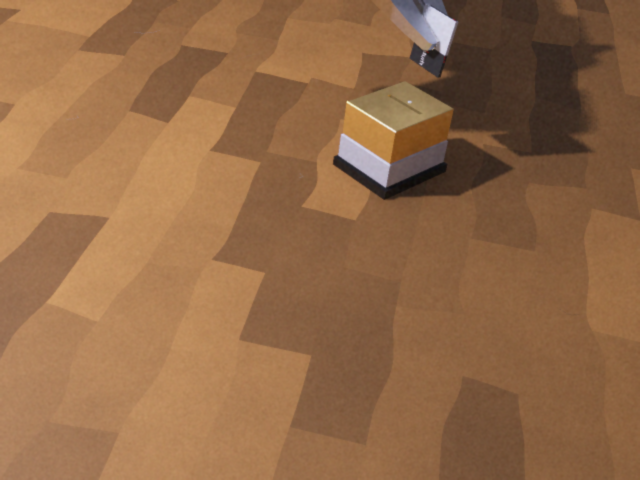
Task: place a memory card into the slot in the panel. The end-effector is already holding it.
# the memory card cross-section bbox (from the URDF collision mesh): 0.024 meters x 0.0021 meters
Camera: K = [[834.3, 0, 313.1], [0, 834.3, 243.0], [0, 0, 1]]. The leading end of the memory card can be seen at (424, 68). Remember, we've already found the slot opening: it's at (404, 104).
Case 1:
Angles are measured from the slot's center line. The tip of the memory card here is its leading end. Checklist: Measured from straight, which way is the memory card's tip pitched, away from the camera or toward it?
The tip is pitched 3.8° toward the camera.
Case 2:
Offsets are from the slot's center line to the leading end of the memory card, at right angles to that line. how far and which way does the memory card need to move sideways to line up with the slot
7.1 mm left
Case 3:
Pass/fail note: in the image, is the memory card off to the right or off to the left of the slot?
Off to the right
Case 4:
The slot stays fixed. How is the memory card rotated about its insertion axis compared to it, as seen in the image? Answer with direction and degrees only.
clockwise 5.4 degrees
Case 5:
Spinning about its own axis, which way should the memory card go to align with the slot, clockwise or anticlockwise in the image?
It should go anticlockwise.
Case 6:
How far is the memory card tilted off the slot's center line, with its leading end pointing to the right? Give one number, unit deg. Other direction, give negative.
-6.1
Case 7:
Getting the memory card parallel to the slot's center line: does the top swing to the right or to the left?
left
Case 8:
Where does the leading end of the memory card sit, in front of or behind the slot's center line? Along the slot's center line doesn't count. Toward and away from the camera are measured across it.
behind
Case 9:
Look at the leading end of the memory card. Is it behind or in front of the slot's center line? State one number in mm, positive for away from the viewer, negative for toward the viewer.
20.9
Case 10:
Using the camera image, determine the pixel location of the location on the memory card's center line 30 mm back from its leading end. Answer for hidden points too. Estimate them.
(440, 16)
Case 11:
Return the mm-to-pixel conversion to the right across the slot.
1.9
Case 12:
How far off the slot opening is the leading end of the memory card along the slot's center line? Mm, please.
12.8 mm
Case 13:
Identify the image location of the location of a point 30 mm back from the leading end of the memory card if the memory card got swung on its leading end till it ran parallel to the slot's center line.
(434, 16)
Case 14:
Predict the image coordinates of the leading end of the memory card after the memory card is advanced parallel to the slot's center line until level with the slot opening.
(420, 89)
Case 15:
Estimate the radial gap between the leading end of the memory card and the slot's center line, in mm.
22.0 mm
